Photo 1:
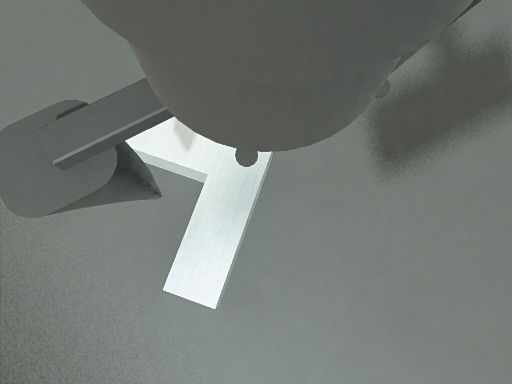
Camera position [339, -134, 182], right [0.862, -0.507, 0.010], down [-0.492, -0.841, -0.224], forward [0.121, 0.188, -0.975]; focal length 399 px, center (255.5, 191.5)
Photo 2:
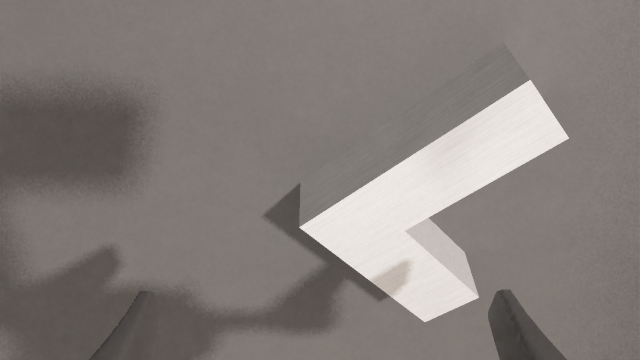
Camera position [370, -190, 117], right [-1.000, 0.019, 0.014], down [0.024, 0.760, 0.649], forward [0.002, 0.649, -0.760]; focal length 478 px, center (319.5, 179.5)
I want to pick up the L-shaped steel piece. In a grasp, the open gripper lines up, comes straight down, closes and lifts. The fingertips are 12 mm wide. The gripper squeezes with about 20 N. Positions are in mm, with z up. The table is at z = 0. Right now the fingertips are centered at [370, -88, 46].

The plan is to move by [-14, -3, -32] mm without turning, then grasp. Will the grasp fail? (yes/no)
no

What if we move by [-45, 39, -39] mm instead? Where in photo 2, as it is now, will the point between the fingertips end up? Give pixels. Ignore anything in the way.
[447, 272]
